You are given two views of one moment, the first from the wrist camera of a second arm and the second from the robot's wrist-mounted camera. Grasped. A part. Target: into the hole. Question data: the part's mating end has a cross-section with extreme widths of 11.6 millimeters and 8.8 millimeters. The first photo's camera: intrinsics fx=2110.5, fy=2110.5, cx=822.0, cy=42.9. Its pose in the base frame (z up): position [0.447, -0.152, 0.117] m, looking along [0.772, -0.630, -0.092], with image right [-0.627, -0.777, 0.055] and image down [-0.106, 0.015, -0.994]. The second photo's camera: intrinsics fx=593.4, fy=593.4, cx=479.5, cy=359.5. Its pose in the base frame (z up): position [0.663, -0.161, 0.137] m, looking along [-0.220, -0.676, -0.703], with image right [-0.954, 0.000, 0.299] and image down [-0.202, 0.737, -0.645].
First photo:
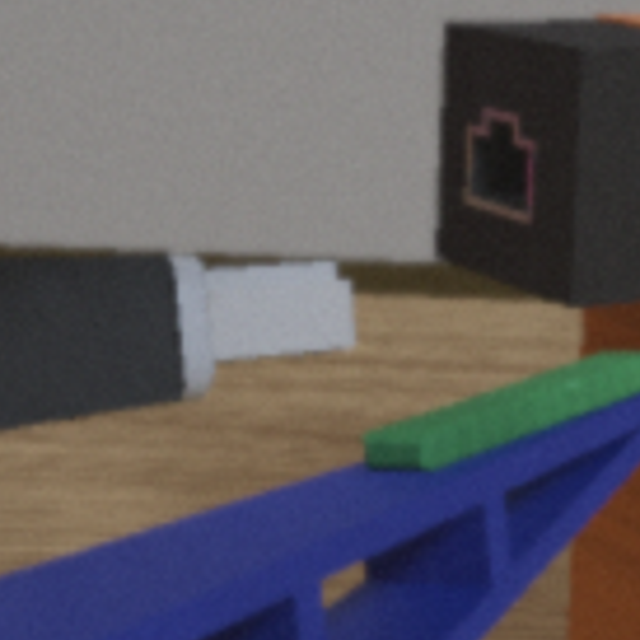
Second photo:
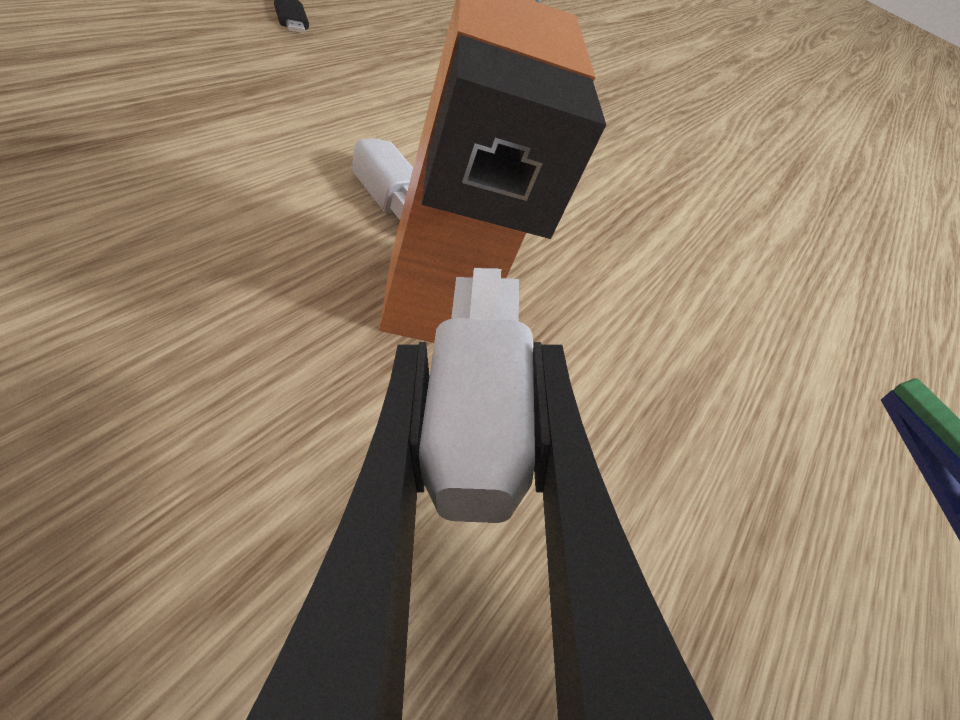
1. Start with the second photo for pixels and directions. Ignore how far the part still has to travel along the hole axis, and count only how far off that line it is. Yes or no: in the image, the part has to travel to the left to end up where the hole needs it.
No

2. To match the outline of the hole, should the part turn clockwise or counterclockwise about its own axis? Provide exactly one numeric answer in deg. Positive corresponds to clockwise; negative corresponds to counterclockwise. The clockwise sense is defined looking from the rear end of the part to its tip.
17
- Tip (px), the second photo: (487, 290)
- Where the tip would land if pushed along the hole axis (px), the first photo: (500, 300)
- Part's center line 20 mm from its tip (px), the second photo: (482, 368)
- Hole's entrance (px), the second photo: (501, 173)

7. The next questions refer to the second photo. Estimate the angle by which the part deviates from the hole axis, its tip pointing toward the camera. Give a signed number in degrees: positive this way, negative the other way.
-1
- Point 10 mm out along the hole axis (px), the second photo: (503, 201)
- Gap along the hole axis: 19.5 mm
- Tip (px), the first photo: (331, 318)
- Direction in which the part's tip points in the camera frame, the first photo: [0.81, -0.01, 0.59]

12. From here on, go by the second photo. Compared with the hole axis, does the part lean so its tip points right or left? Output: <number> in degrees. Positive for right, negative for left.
3
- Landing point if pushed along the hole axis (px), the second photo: (486, 230)
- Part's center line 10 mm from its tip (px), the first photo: (234, 326)

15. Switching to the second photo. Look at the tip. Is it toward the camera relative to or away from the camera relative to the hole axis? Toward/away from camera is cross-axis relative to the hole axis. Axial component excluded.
Away

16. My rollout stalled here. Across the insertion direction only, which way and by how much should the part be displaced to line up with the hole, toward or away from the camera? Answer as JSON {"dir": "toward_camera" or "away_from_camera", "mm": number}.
{"dir": "toward_camera", "mm": 13.2}
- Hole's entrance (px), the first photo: (499, 172)

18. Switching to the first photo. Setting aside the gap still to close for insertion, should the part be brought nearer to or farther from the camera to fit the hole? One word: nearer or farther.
nearer
